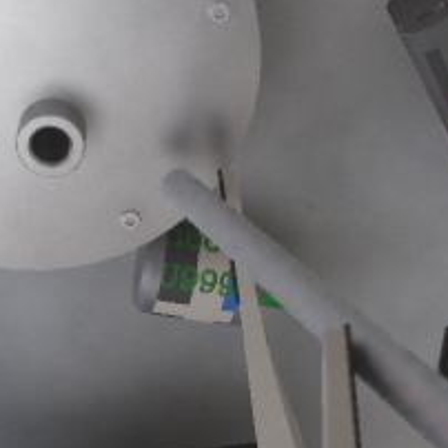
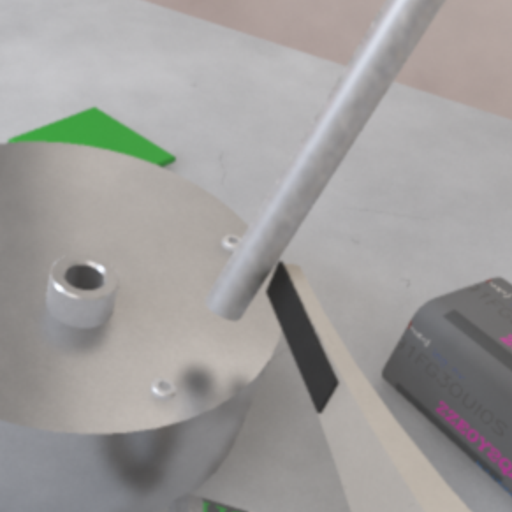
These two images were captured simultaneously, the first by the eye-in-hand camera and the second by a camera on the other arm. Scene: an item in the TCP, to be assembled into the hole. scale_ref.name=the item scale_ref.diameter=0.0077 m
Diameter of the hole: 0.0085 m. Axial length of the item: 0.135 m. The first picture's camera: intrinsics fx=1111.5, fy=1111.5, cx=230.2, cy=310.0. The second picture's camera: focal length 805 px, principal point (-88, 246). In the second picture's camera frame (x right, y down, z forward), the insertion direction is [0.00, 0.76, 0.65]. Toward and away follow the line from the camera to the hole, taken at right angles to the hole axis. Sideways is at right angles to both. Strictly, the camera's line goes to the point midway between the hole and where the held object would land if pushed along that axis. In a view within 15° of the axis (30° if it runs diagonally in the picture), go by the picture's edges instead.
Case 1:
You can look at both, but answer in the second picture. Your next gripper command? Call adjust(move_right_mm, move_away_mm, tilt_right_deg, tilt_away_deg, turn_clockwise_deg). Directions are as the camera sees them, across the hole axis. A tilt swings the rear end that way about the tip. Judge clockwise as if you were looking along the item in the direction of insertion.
adjust(-28.6, 2.1, -12, -14, 0)
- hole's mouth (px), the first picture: (50, 146)
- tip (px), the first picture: (177, 185)
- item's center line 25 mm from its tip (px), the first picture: (215, 218)
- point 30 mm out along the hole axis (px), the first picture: (42, 211)
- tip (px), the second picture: (222, 308)
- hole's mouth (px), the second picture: (84, 275)
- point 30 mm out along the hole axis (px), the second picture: (106, 160)
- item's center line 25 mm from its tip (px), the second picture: (287, 205)
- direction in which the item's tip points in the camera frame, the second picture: [-0.28, 0.81, 0.51]
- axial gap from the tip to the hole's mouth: 2.5 mm
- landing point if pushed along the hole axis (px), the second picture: (219, 317)
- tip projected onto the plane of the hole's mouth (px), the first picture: (177, 180)

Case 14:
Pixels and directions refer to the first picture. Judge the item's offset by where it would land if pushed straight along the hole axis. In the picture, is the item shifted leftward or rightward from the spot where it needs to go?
It's shifted rightward.

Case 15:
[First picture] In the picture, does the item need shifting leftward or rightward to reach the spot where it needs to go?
It needs shifting leftward.
